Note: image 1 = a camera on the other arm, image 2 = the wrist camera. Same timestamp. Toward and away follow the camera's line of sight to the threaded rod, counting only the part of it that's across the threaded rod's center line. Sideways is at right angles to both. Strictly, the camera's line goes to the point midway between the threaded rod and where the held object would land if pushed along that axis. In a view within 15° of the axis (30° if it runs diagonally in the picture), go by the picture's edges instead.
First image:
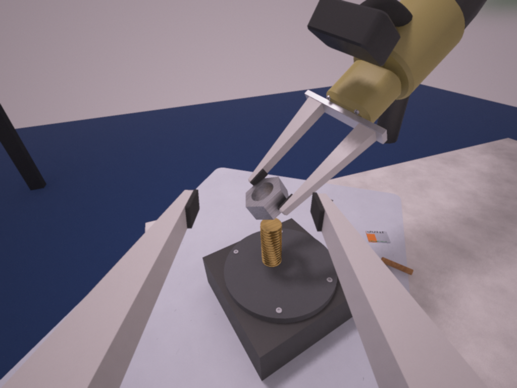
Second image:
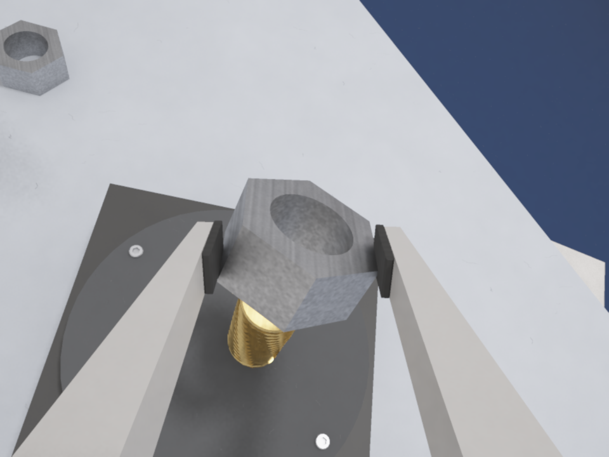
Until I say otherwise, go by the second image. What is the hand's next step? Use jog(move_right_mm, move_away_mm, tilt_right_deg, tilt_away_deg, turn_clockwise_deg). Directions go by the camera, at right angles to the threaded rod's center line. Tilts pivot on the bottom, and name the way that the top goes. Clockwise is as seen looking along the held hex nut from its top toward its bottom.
jog(0.6, 1.5, -3, -28, 0)
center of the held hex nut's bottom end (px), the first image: [272, 205]
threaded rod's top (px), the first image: [270, 223]
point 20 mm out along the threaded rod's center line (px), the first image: [270, 208]
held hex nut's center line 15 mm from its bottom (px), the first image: [264, 195]
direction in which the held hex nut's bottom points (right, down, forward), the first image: [0.50, 0.67, 0.55]
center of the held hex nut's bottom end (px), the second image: [283, 275]
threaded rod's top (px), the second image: [274, 298]
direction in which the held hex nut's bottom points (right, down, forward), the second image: [-0.40, 0.74, 0.54]
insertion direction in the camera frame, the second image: [-0.21, 0.44, 0.87]
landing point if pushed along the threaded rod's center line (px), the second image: [271, 301]
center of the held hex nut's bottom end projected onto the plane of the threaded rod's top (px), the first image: [272, 223]

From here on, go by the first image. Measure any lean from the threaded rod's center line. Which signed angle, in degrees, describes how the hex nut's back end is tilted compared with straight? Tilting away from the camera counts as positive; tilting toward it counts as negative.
-6°

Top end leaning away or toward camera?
toward
